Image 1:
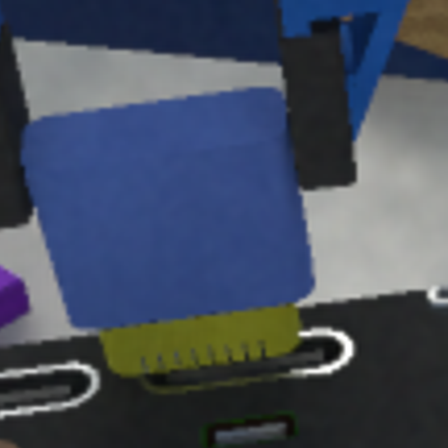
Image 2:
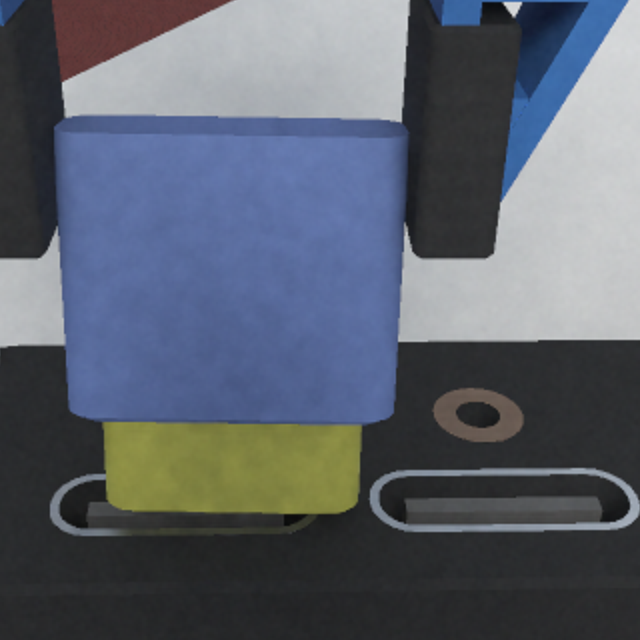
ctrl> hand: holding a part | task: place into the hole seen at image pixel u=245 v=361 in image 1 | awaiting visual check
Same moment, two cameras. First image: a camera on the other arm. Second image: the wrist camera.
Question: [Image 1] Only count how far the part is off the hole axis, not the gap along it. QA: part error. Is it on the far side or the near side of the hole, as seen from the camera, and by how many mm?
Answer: Far side, 2.0 mm
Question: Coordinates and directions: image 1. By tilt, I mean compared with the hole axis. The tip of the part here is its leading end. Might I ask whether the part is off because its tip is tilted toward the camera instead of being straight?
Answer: No
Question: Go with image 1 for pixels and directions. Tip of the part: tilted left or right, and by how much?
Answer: Right by 2°
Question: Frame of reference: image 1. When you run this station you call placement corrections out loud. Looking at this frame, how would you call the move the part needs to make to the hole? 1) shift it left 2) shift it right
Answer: 2
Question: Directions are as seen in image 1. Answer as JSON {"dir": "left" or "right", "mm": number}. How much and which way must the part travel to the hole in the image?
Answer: {"dir": "right", "mm": 5.5}
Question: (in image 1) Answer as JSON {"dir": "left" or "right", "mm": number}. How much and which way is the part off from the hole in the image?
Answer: {"dir": "left", "mm": 5.5}
